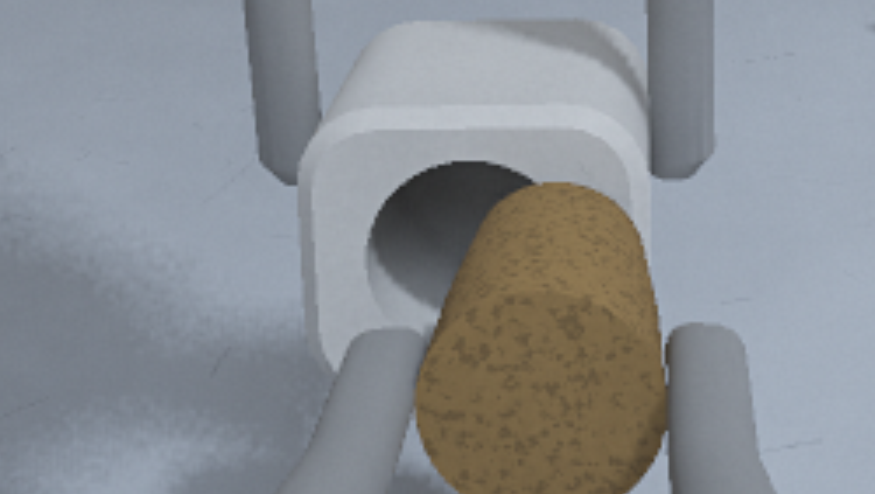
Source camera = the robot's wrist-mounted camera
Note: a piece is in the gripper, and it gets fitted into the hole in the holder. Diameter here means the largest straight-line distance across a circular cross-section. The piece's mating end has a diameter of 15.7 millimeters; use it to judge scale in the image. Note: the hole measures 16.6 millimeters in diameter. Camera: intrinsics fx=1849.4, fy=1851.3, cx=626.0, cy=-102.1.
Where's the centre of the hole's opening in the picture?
(471, 262)
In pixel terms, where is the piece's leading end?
(558, 263)
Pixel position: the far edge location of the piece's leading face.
(543, 342)
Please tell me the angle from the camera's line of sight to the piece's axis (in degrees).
25 degrees
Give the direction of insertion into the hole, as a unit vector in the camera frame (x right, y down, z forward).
[0.01, -0.19, 0.98]
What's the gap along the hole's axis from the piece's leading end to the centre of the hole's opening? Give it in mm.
1.1 mm
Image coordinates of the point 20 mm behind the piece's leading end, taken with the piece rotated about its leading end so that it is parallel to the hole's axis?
(543, 378)
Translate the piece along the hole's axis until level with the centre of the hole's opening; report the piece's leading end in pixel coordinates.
(559, 258)
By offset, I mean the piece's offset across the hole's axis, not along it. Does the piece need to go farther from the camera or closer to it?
Farther from the camera, by 1.6 mm.
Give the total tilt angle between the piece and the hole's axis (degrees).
2 degrees
